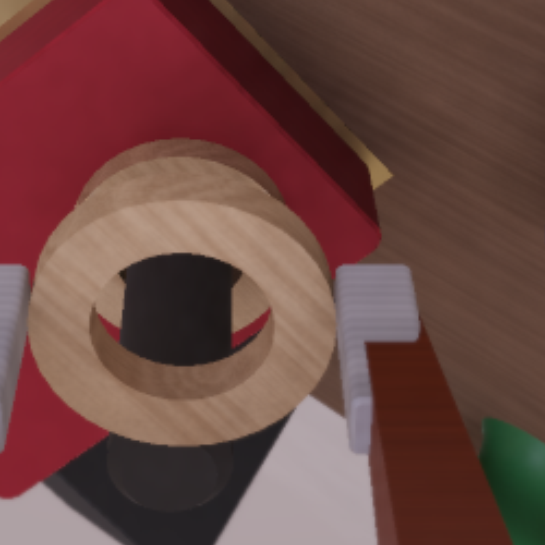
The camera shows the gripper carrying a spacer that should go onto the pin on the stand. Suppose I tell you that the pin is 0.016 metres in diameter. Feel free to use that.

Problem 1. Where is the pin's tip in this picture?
[169, 475]
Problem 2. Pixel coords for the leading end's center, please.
[183, 295]
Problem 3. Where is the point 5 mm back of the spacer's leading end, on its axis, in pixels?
[182, 326]
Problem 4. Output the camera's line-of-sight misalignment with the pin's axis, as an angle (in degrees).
46°
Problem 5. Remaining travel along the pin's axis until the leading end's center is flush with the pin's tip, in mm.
0.6 mm
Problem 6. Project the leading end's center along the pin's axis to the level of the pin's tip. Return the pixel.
[183, 292]
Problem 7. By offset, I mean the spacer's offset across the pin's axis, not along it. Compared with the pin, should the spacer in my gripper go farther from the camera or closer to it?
It should go farther from the camera.
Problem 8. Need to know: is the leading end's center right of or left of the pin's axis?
Right
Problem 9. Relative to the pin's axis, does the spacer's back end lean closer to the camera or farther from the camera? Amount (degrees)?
Farther, 2°
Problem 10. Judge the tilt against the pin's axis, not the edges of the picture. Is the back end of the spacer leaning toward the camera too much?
No
